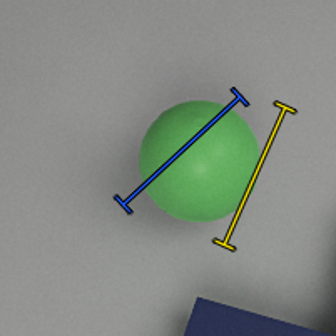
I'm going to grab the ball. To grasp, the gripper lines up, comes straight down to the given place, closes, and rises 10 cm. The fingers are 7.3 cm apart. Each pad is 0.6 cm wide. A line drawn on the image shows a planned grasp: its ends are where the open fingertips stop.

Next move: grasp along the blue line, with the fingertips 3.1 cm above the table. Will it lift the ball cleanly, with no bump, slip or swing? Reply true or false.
true
